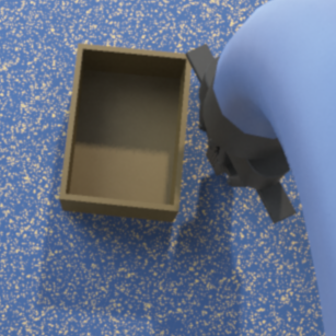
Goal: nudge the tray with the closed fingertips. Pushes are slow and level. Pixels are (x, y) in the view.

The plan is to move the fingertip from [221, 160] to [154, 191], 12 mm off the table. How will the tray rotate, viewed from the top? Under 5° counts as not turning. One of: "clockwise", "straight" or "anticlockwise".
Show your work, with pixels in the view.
In the view, it goes mostly left.
The center of mass is at [125, 136].
The push's line passes below the center of mass.
Pushing left, below the center of mass, turns it clockwise.
Answer: clockwise
